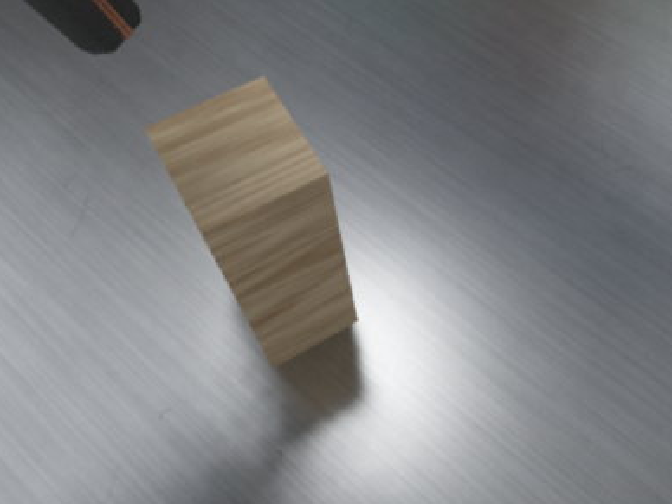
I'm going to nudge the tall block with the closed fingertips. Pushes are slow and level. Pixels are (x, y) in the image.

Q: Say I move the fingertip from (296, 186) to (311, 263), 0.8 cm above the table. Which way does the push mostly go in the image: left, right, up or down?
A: down

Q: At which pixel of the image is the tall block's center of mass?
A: (268, 240)

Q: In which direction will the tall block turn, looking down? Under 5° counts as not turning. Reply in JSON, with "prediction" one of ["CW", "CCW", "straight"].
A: {"prediction": "CW"}
